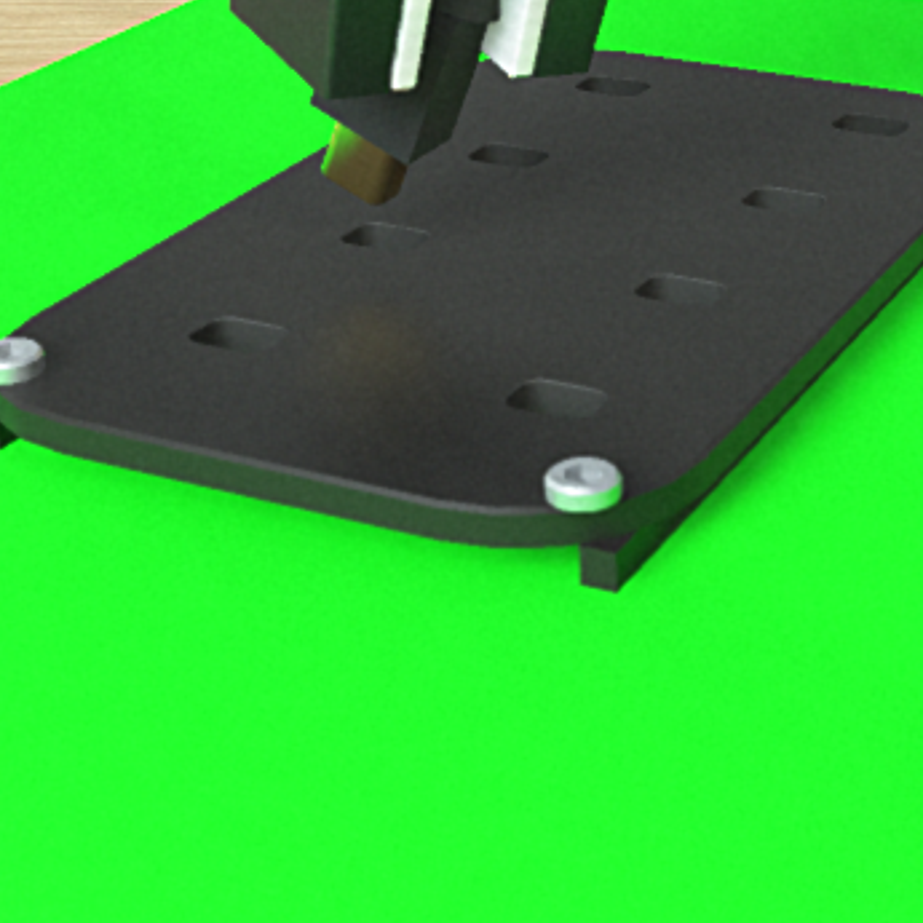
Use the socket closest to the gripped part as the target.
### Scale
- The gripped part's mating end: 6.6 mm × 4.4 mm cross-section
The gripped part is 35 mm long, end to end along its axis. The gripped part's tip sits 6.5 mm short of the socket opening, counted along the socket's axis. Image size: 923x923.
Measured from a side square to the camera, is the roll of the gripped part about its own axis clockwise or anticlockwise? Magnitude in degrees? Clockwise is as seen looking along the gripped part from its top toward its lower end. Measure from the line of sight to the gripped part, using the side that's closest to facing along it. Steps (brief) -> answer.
Across its lower end, its midline runs from [329, 163] to [390, 201]
Square to the camera, that would run from [323, 169] to [395, 194]
So it's rolled about 24° clockwise
Answer: clockwise, 24 degrees
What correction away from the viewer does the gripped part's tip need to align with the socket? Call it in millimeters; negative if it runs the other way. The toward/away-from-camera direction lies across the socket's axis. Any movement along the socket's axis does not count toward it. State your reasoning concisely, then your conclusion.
Lower end at [359, 182], socket at [385, 236]
Gap along the axis ≈ 6.5 mm
Pushed straight in, it lands at [364, 250]
Its miss has a component of 12.6 px toward the viewer
Scale that way ≈ 4.23 px/mm
Offset = 12.6 / 4.23 = 3.0 mm
Answer: 3.0
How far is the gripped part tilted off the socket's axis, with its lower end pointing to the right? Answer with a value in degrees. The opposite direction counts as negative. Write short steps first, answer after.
Lower end at [359, 182]
10 mm back along its center line: [391, 88]
If it were straight, that would be at [351, 73]
The difference has a component of 38.4 px to the right
At about 11.77 px/mm, that's 38.4 / 11.77 = 3.3 mm
Its top leans asin(3.3 / 10) = 19° that way, so its lower end points to the left
Answer: -19
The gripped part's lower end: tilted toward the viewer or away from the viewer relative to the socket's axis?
away
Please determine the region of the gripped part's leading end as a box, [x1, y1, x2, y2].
[321, 158, 398, 206]
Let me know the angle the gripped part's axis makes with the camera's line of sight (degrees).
58 degrees
